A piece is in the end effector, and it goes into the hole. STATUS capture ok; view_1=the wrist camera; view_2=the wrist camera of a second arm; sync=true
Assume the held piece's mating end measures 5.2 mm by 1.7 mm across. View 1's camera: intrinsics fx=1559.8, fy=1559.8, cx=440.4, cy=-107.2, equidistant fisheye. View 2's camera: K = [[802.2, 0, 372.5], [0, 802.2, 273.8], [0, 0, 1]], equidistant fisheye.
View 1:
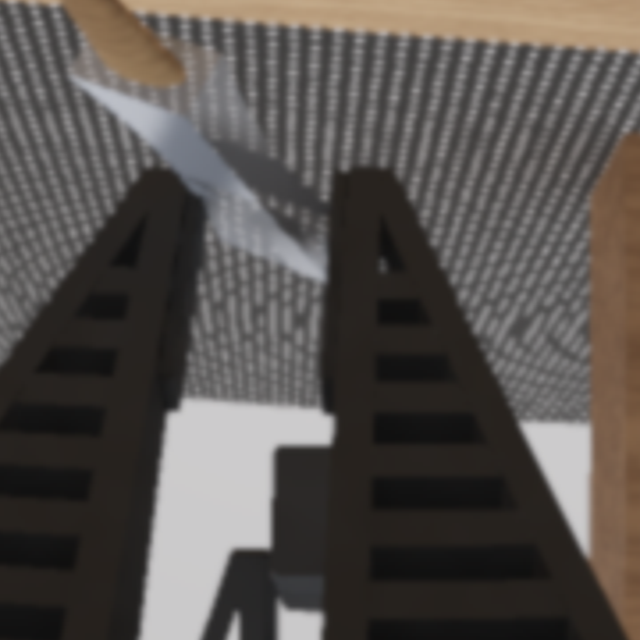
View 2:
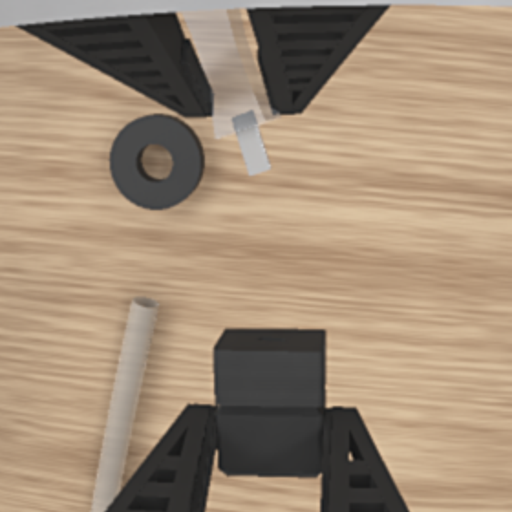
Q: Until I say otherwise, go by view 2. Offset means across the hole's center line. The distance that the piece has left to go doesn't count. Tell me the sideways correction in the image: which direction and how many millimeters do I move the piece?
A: Right, 1.5 mm
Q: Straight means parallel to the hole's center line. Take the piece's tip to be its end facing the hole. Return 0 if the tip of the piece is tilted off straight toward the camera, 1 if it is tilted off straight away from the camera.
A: 0
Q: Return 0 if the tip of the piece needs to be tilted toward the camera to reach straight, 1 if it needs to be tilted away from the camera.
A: 1
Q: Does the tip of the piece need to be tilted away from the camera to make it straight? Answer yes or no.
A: yes
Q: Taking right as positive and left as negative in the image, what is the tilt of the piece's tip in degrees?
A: 18°
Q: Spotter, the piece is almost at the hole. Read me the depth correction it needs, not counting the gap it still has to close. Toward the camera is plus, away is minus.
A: +17.3 mm
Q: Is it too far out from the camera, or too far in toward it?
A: Too far out from the camera, 17.3 mm.
